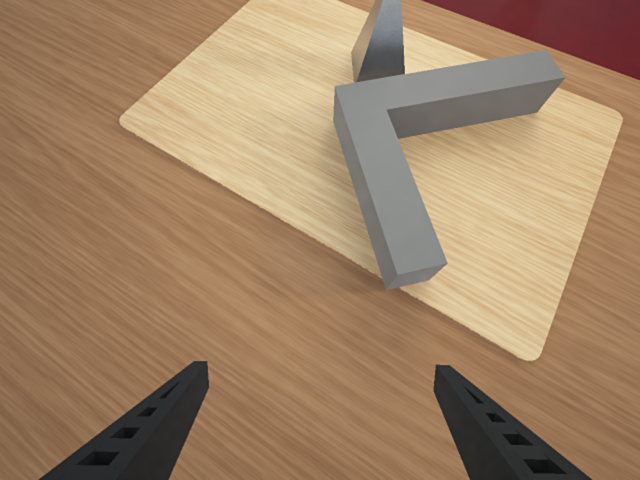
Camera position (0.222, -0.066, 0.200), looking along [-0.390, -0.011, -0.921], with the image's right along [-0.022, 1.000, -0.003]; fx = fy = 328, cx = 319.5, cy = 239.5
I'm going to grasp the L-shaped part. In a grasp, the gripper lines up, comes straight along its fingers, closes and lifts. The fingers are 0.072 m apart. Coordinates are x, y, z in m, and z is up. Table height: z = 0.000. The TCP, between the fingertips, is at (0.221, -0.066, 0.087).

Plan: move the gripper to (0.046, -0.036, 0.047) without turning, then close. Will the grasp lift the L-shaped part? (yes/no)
no
